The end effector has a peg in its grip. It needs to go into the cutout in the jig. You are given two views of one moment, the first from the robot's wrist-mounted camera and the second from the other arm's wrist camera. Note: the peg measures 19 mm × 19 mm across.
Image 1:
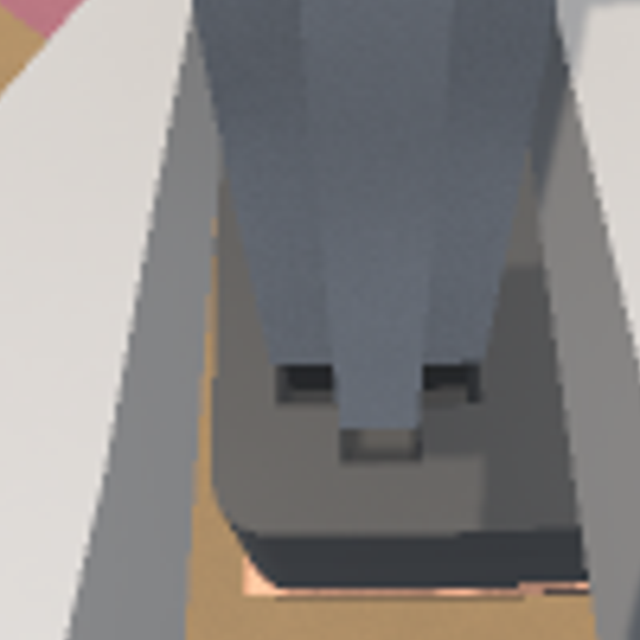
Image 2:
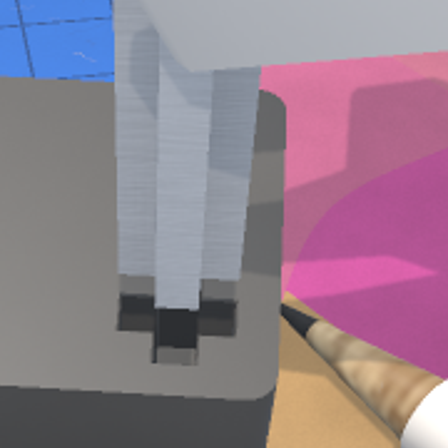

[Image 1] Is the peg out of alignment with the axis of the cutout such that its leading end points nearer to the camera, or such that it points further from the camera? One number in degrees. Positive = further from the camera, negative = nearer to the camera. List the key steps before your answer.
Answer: If it were straight, the peg would be seen about 16° from end-on
It's seen about 17° from end-on
Its rear end leans 17 - 16 = 1° further from the camera, so its leading end points nearer to the camera
Final answer: -1
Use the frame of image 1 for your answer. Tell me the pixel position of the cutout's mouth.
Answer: x=377, y=369
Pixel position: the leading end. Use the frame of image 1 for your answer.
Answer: x=376, y=332
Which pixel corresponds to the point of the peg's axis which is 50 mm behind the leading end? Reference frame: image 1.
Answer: x=374, y=114
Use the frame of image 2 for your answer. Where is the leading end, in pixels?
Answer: x=180, y=263
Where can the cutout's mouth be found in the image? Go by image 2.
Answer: x=177, y=315
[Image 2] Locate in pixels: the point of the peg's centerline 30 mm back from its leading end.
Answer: x=185, y=122
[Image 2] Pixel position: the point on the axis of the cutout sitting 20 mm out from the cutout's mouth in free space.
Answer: x=181, y=235
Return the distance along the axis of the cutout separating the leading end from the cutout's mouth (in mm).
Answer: 13.3 mm
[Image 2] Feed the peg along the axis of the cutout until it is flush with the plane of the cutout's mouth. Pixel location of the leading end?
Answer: x=177, y=315
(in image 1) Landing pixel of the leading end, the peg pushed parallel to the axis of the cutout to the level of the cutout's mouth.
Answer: x=377, y=369
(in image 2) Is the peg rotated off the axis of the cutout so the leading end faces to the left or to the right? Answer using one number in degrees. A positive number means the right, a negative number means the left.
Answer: 0
